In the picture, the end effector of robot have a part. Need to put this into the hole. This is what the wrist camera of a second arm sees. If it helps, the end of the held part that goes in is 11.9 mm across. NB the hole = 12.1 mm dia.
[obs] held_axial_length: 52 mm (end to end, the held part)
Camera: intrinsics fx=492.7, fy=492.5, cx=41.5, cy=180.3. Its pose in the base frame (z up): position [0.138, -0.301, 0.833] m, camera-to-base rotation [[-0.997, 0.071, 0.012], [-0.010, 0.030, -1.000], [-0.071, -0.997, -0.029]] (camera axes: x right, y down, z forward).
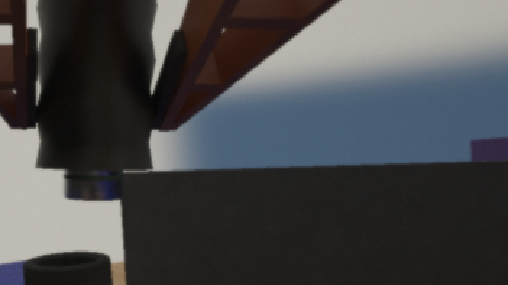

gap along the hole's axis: 11.6 mm
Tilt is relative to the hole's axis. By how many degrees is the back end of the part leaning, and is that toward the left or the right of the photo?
6°, toward the right.
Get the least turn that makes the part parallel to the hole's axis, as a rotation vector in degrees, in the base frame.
[2, 5, 0]
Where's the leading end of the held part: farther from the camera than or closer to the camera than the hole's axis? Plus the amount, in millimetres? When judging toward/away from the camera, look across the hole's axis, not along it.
farther, 0.6 mm
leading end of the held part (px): [92, 198]
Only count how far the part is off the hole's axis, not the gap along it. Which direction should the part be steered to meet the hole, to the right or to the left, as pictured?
It should be steered to the left.
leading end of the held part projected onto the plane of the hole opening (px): [97, 256]
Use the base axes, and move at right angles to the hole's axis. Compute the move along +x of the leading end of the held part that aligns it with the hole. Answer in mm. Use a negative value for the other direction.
+6.2
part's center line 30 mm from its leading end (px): [95, 43]
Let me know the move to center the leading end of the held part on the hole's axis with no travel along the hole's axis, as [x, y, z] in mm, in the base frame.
[6.2, 0.3, -0.1]
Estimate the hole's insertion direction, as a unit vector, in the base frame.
[-0.01, 0.00, -1.00]
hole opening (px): [66, 259]
